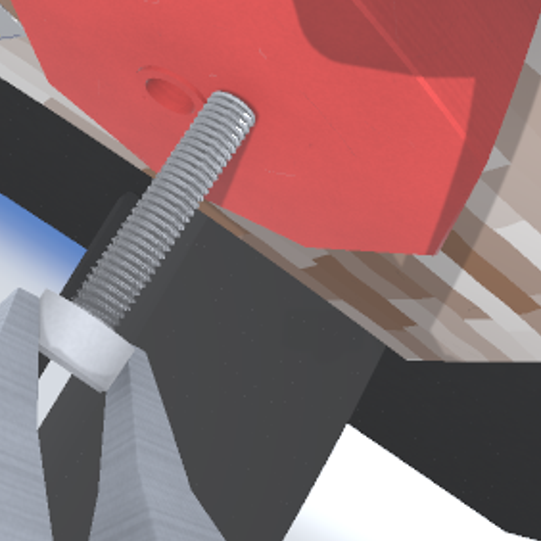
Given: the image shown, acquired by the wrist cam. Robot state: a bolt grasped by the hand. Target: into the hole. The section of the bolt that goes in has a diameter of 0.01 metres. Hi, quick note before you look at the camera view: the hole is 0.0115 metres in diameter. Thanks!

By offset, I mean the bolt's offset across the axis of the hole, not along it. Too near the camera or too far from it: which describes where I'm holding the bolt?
Too near the camera.
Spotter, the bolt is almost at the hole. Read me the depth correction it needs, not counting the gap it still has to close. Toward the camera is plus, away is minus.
-12.1 mm
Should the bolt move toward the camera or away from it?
away
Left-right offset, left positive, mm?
-11.6 mm
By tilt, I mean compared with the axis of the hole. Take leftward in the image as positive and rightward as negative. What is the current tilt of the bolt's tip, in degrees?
-3°
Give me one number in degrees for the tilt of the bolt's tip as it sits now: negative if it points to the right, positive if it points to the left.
-3°
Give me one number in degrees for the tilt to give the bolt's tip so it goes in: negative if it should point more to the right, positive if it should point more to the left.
+3°
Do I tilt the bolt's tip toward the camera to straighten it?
No.
